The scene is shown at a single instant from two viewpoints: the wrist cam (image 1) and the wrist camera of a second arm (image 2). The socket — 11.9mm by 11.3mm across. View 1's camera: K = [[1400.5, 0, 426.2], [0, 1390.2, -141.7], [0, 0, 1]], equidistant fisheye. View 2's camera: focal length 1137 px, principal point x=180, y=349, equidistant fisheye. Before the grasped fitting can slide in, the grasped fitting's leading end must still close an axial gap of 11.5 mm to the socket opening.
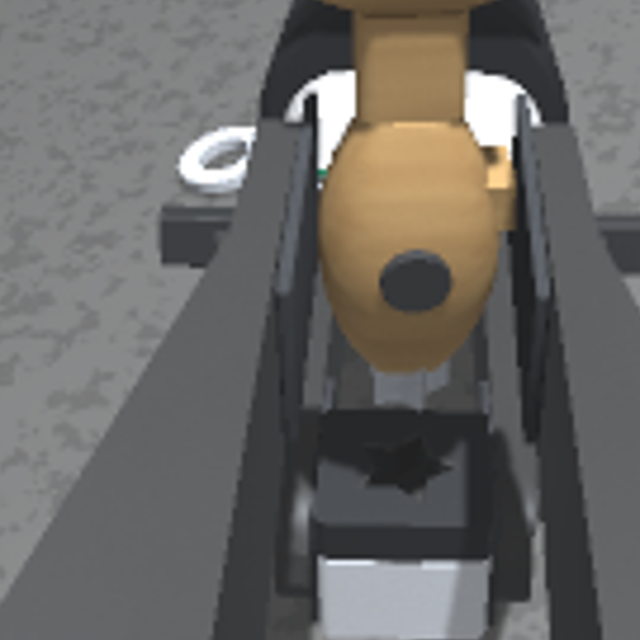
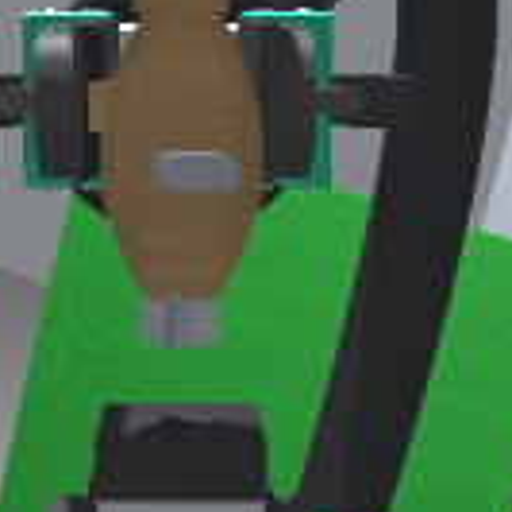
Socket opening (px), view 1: x=405, y=465
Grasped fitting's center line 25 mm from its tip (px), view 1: x=408, y=222
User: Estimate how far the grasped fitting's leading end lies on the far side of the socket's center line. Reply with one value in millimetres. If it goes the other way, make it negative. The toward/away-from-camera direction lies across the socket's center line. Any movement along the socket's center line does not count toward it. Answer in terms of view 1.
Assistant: 2.3
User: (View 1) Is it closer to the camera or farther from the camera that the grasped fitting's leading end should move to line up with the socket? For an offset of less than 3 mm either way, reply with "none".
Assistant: none
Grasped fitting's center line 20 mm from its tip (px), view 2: x=181, y=179
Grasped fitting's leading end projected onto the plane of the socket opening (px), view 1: x=404, y=452
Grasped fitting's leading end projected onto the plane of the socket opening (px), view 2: x=181, y=429
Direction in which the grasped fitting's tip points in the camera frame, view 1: [-0.02, 0.93, 0.36]
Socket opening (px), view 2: x=180, y=424
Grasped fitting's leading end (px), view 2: x=181, y=341
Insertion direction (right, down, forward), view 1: [-0.02, 0.93, 0.36]
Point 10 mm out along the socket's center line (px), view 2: x=180, y=348
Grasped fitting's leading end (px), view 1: x=405, y=387
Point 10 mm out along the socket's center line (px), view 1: x=405, y=409
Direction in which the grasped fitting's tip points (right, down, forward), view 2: [0.00, 0.98, 0.22]
